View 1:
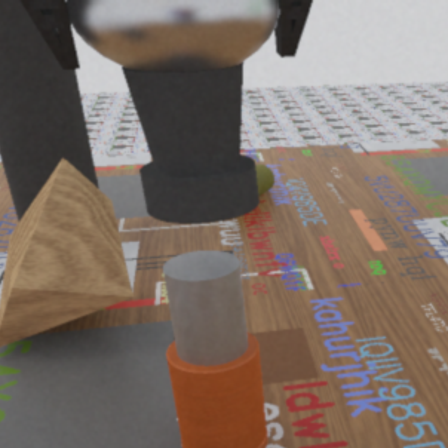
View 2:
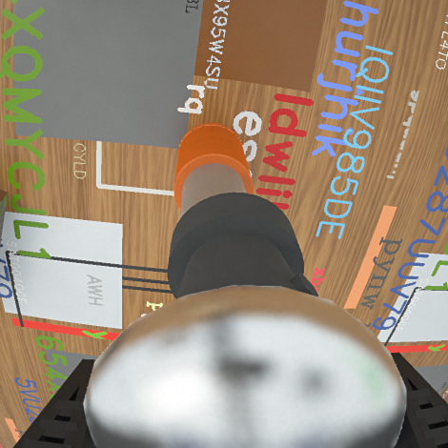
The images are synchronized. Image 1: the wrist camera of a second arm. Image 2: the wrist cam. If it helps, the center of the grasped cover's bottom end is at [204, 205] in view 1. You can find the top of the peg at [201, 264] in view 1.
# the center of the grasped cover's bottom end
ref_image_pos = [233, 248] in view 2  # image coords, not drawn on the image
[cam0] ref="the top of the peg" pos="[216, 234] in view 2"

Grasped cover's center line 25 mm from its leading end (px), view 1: [192, 125]
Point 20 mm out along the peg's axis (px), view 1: [193, 205]
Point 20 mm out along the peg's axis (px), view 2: [219, 271]
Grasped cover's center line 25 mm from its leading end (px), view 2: [239, 307]
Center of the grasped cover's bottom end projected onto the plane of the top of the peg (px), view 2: [229, 217]
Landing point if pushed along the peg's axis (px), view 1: [210, 256]
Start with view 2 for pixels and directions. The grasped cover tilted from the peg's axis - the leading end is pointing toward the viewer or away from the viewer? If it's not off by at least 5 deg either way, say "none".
none
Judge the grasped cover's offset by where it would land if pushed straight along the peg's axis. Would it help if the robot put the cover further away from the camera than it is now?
Yes
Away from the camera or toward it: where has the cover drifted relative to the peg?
Toward it
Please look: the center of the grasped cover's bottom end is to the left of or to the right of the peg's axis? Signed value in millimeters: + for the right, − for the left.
5
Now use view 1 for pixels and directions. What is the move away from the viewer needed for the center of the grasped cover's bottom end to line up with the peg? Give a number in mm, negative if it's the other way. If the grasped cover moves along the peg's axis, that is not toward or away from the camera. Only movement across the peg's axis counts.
-7
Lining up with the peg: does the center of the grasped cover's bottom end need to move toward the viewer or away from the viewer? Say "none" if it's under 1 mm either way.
Toward
